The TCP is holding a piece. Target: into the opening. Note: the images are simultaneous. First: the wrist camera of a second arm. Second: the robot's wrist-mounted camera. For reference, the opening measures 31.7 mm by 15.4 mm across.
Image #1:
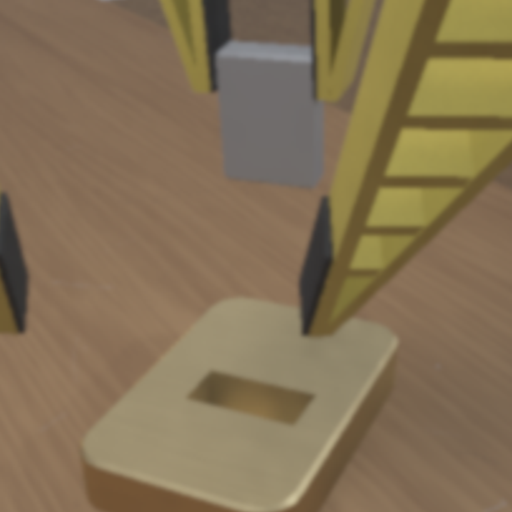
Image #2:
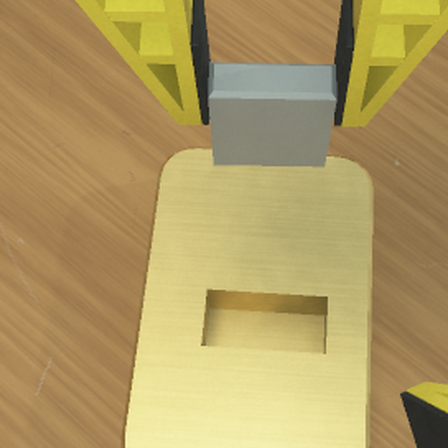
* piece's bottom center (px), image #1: [273, 178]
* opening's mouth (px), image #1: [250, 396]
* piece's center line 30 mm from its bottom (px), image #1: [269, 62]
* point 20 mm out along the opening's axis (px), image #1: [248, 332]
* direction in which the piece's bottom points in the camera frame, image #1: [0.10, 0.78, 0.62]
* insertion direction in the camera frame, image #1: [0.07, 0.84, 0.54]
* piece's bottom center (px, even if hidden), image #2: [269, 151]
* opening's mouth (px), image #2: [265, 320]
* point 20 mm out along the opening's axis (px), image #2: [265, 291]
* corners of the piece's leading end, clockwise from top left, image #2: [219, 139], [319, 140], [319, 164], [218, 162]
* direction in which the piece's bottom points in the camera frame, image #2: [-0.03, 0.40, 0.92]
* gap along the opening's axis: 55 mm
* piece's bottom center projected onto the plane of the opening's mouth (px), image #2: [267, 254]
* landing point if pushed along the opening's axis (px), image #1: [275, 361]

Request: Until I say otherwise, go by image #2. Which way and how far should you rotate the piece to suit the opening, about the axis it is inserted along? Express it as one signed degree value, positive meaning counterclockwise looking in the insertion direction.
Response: -3°

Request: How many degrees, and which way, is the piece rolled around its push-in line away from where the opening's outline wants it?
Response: 3° counterclockwise.

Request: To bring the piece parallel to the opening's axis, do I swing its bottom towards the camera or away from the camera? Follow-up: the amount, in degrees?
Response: towards, 6°

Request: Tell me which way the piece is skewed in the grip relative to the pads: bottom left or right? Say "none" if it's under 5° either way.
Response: none

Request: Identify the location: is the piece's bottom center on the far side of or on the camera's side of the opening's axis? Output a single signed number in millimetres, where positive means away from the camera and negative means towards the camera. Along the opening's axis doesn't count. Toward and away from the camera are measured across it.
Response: 19

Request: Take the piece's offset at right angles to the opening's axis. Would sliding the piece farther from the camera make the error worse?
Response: Yes

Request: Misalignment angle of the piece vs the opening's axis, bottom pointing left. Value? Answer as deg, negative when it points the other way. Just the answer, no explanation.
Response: 1
